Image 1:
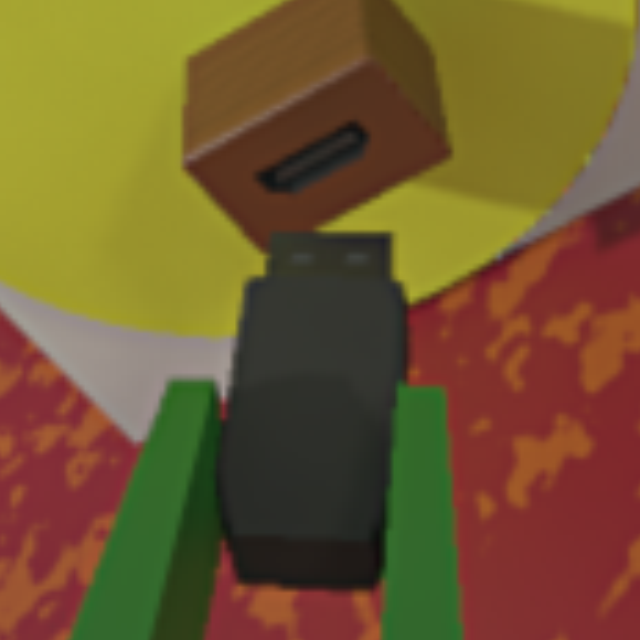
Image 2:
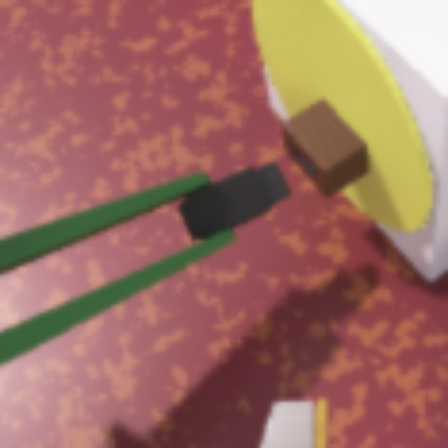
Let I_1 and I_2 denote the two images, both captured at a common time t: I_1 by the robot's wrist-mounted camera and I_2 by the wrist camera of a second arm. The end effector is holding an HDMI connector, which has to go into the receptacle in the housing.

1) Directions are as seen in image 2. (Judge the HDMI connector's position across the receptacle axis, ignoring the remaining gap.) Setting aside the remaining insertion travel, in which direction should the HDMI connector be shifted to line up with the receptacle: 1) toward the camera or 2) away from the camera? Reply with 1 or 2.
1
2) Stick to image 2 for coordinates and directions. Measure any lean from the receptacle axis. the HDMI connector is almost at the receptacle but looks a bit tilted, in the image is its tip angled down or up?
its tip is angled down.
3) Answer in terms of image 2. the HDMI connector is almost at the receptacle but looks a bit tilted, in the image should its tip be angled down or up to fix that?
its tip should be angled up.
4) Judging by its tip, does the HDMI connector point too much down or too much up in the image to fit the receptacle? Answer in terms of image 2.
down
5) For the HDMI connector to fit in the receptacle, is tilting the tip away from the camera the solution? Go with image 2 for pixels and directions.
No
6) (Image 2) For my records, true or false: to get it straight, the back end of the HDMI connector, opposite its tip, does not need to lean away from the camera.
False
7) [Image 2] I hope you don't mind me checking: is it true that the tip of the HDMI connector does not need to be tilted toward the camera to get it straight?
No
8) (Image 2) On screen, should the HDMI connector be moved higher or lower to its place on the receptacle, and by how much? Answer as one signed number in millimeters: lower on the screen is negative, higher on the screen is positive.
+1.3 mm
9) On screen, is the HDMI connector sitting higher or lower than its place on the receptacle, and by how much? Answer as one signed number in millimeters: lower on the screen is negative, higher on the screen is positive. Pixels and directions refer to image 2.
-1.3 mm
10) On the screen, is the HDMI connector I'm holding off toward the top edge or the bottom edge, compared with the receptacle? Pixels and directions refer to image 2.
bottom
